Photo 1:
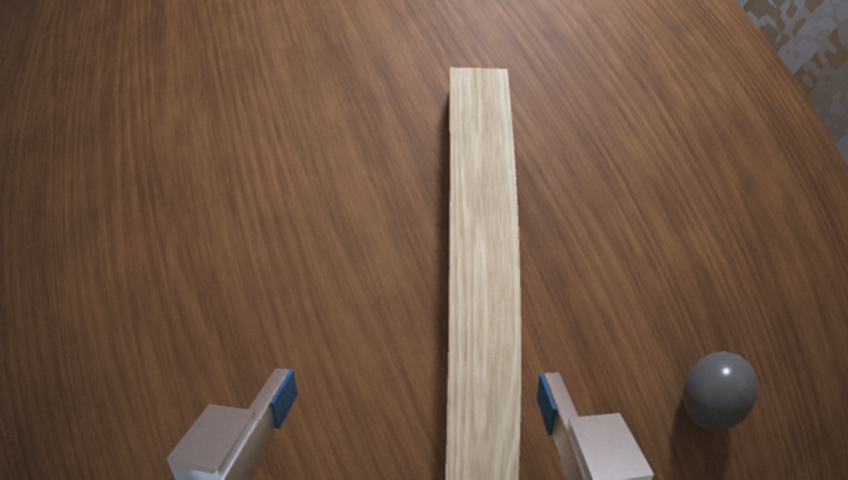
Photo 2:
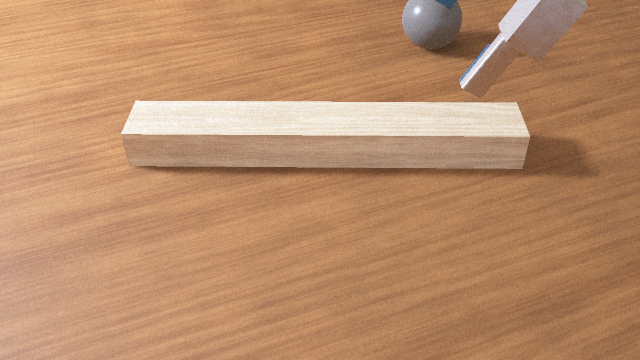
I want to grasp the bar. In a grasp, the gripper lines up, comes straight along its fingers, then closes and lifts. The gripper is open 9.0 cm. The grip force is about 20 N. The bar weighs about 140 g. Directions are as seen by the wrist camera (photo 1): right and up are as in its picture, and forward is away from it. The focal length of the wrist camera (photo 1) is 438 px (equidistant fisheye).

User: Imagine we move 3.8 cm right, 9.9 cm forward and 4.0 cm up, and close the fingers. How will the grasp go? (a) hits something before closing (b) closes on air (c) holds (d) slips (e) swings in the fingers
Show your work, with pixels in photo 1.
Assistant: Open fingertips: (407, 263) and (560, 262)
Their height above the table: 1.0 cm
Way in: clear.
The fingers overlap it by 2.0 cm from their tips.
Width at the pads: 3.7 cm
Once gripped, the pads press on it head-on.
Weight: about 140 g
Center of mass: (482, 258)
The pads can hold that.
Answer: c

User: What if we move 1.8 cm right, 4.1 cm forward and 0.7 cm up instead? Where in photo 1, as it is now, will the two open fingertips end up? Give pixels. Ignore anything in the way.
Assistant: (357, 341) and (553, 341)
